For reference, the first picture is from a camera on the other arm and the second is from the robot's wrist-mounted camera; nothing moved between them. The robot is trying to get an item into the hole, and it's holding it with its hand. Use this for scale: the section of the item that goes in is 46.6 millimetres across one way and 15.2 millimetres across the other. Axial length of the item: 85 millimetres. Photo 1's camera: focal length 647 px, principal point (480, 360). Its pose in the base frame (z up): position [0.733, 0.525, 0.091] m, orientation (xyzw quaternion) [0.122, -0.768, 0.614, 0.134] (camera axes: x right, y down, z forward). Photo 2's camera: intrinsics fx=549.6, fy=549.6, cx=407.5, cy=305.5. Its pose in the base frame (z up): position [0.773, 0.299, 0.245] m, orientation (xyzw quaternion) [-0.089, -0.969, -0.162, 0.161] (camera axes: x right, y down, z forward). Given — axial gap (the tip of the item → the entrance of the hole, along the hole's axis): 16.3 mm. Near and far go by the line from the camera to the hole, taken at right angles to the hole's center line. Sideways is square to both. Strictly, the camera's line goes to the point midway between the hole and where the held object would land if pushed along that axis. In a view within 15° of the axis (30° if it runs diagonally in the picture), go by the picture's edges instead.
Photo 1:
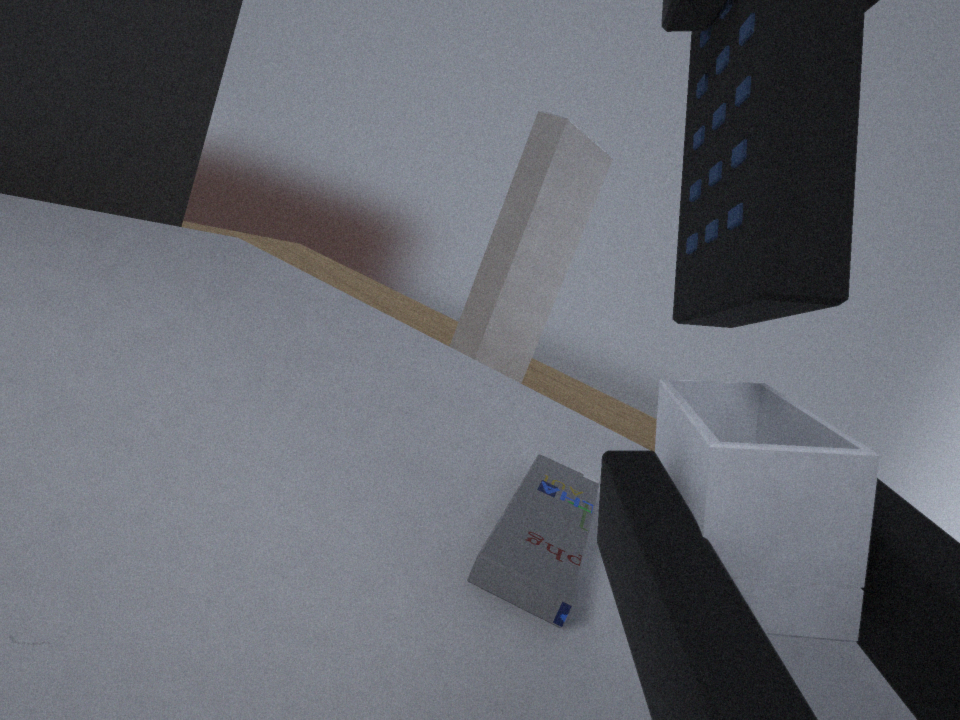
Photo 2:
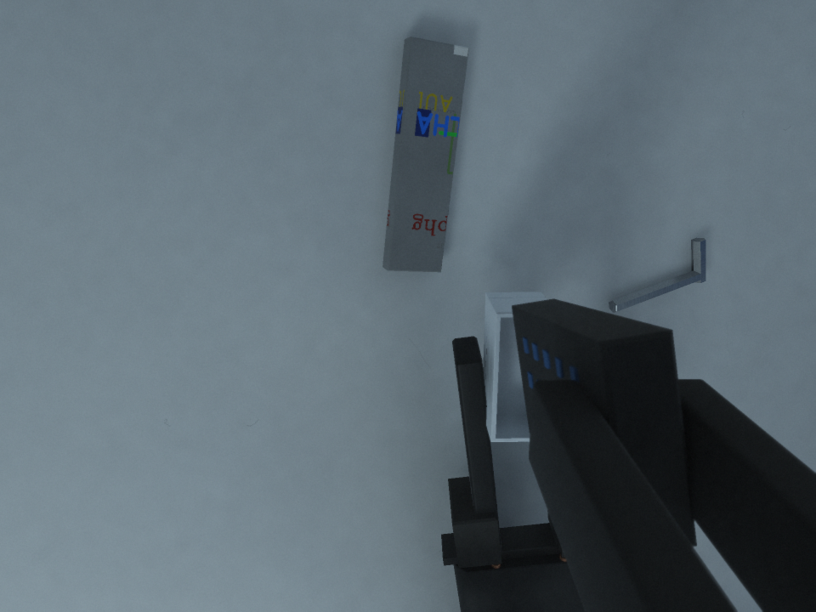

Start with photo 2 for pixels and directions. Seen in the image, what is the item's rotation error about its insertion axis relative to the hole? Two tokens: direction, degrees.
anticlockwise 8
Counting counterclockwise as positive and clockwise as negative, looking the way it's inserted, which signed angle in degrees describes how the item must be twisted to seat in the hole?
-8°
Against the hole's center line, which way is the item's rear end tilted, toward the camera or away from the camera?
toward
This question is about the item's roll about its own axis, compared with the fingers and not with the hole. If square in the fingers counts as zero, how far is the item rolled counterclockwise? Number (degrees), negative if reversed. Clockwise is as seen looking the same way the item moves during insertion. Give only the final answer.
+8
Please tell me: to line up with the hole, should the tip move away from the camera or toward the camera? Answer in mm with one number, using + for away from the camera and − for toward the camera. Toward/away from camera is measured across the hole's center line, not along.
+10
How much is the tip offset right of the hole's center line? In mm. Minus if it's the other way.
+8
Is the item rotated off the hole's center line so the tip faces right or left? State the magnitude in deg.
7° left
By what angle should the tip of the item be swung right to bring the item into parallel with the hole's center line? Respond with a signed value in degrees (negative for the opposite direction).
+7
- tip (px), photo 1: (744, 316)
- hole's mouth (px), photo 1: (744, 407)
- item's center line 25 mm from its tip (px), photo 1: (752, 196)
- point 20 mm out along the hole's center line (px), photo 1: (752, 301)
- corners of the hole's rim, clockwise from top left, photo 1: (668, 380), (760, 384), (861, 449), (719, 441)
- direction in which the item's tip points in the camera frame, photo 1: [-0.08, 1.00, -0.04]
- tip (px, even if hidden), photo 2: (540, 365)
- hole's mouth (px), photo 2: (523, 379)
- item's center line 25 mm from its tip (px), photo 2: (562, 381)
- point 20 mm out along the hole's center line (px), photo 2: (534, 402)
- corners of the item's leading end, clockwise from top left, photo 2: (514, 307), (550, 301), (566, 422), (531, 428)
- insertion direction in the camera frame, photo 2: [0.00, -0.29, 0.96]
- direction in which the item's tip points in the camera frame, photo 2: [-0.03, -0.09, 1.00]
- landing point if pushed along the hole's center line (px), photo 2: (531, 349)
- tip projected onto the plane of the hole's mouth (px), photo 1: (738, 394)
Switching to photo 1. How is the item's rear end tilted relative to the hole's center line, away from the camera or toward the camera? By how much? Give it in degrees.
11° away
